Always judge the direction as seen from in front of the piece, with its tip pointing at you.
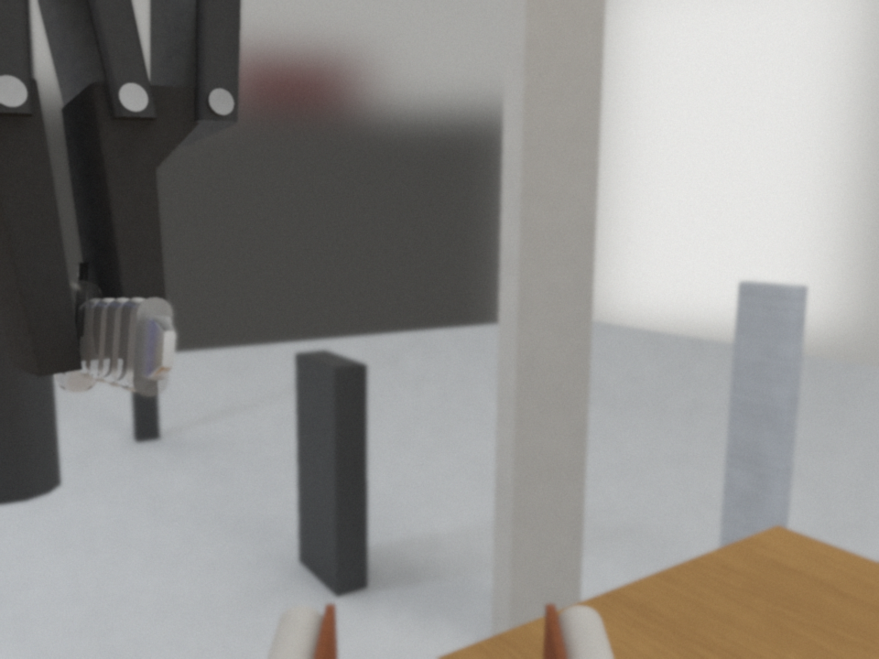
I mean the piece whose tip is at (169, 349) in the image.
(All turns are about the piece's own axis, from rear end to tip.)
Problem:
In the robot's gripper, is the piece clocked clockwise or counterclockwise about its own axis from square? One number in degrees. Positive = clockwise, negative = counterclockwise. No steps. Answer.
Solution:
11
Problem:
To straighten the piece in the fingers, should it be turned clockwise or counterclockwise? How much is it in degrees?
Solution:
counterclockwise, 11°
